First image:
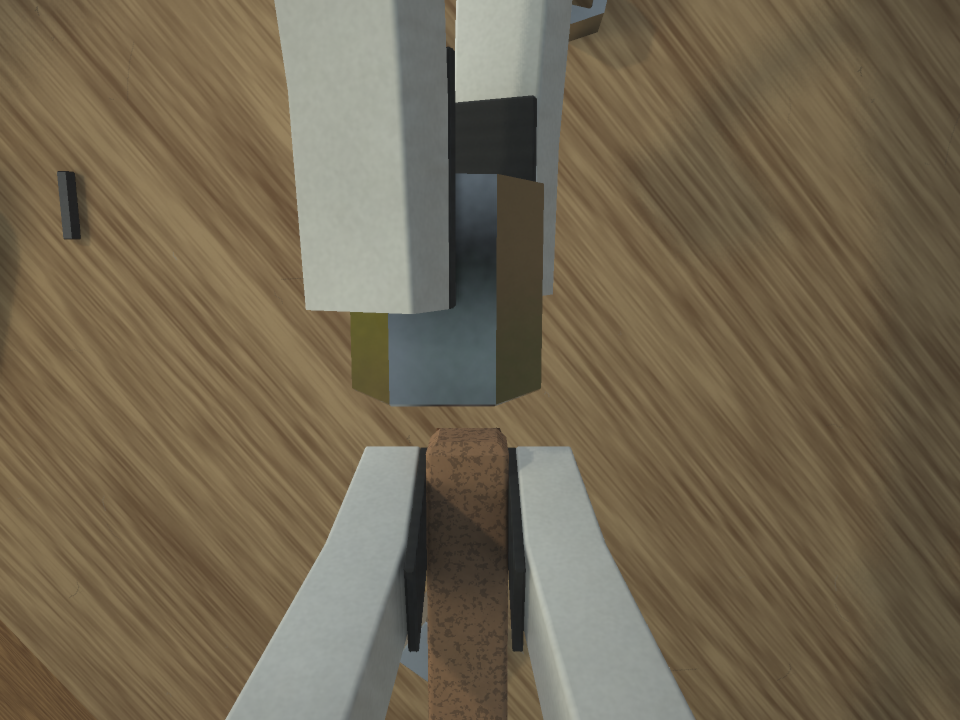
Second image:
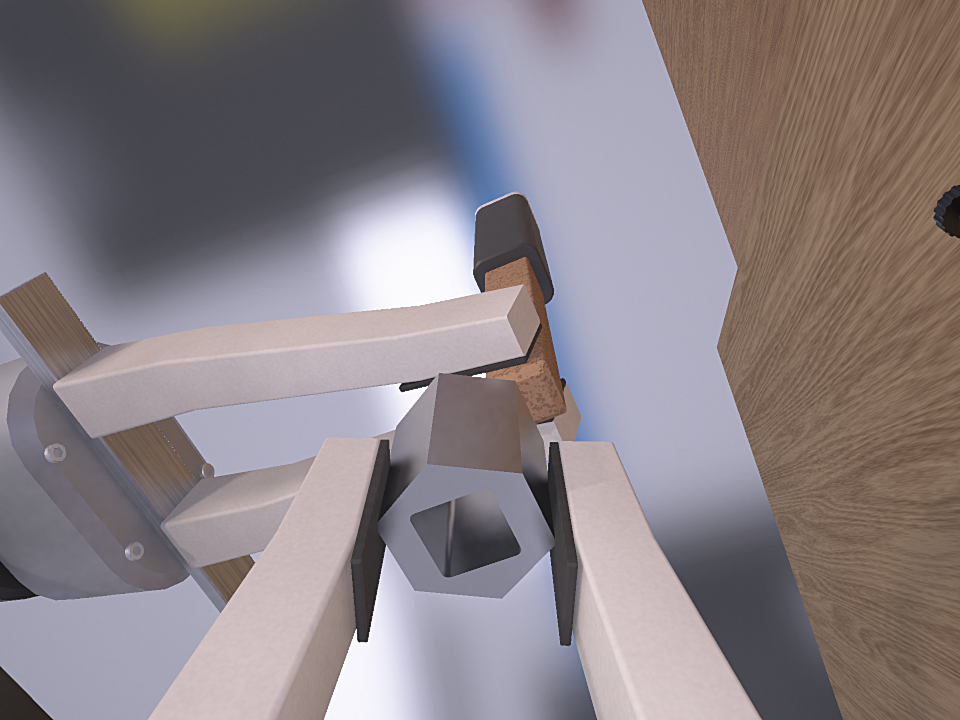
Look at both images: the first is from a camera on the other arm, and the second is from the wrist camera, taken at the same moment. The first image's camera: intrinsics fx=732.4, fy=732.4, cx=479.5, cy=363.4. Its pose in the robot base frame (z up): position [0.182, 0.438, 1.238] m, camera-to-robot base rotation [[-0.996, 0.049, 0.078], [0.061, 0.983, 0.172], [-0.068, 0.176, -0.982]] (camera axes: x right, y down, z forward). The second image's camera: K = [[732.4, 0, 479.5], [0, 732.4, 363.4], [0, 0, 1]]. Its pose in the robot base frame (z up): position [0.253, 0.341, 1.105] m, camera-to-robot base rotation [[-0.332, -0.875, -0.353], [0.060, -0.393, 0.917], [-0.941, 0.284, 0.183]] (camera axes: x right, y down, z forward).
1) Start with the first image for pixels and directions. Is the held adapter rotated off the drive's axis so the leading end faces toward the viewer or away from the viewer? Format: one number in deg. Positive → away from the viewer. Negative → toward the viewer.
0
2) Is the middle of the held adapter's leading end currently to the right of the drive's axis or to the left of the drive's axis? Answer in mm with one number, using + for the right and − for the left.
-3.2
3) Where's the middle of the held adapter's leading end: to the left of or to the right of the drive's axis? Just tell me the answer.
Left
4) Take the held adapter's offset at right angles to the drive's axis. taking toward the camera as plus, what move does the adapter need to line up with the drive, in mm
-10.5 mm
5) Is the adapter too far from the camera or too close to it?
Too close to the camera, by 10.5 mm.
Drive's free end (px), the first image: (467, 434)
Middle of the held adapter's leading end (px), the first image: (446, 390)
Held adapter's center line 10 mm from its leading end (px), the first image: (446, 320)
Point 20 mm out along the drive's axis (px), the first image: (467, 309)
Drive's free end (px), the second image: (526, 401)
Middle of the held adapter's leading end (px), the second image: (470, 432)
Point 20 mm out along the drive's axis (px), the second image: (533, 458)
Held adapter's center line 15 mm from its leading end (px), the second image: (468, 480)
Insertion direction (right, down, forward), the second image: [0.01, -0.43, 0.90]
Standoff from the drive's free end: 9.1 mm
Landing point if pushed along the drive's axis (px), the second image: (471, 408)
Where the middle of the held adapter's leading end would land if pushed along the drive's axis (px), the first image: (447, 451)
